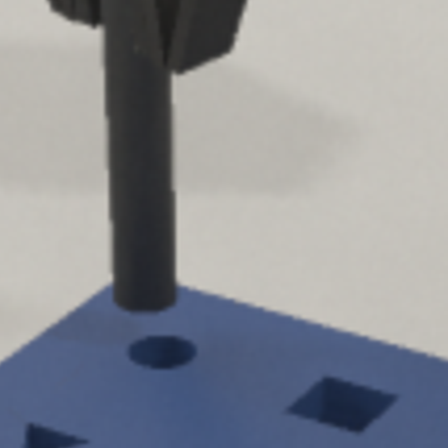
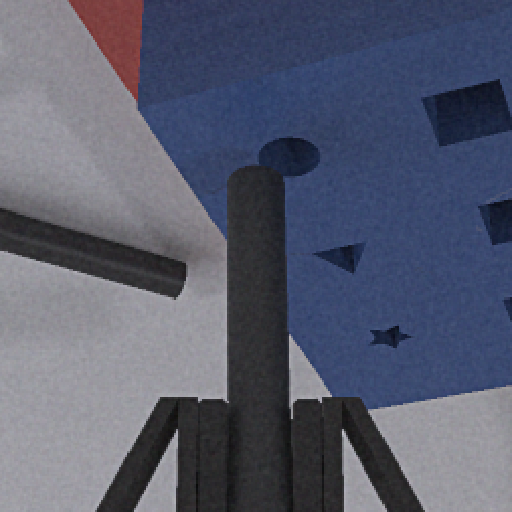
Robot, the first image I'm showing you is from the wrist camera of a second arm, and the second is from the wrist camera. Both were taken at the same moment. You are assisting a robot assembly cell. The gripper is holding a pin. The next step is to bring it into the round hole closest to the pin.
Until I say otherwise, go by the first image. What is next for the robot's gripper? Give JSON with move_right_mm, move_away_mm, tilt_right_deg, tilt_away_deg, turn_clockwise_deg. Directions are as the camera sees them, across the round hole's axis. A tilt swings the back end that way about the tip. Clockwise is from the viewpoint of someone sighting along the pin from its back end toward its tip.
{"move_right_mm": 1.3, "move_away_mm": -2.9, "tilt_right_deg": 0, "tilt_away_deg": 1, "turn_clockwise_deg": 0}
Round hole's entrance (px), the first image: [162, 351]
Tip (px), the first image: [145, 298]
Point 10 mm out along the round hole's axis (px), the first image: [160, 242]
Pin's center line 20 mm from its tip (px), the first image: [137, 72]
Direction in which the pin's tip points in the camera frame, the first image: [-0.02, 0.79, 0.61]
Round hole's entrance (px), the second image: [289, 157]
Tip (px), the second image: [255, 183]
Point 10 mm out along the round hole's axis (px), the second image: [290, 245]
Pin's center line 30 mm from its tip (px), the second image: [260, 483]
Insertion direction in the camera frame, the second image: [0.00, -0.88, 0.47]
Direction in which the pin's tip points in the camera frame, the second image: [-0.01, -0.89, 0.46]
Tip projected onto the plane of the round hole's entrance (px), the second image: [255, 153]
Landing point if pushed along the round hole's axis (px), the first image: [146, 335]
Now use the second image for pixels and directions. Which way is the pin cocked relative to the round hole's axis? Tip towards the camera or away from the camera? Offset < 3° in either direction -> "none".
none
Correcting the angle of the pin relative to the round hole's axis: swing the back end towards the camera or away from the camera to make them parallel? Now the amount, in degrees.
Towards, 1.0°
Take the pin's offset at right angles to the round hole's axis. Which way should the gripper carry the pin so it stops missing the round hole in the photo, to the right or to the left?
It should carry it to the right.
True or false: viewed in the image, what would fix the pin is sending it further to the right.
True
